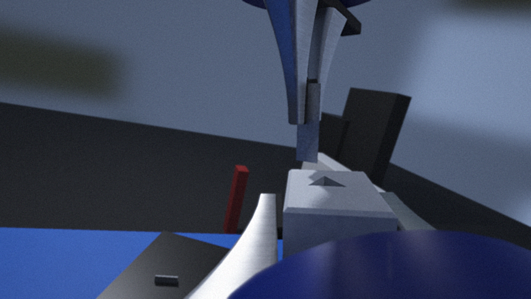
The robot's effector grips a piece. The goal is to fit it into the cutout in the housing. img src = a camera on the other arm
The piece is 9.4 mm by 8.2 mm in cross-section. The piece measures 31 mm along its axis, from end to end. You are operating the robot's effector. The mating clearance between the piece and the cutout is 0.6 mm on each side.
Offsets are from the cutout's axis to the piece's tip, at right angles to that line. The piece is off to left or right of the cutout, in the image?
Left
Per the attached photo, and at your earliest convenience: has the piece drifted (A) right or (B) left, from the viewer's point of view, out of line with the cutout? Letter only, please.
B
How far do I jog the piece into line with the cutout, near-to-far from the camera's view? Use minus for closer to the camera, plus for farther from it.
-25 mm
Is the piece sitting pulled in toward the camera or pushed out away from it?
Pushed out away from the camera, 25 mm.
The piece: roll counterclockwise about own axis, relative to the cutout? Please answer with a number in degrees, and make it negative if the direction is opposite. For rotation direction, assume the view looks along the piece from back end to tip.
-27.1
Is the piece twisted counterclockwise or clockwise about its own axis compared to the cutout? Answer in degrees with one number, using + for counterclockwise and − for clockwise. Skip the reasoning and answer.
-27.1
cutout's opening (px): (326, 182)
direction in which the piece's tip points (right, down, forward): [0.00, 0.97, 0.24]
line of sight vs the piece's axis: 75.1 deg
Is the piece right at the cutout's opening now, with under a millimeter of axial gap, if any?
yes
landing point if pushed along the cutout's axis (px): (309, 160)
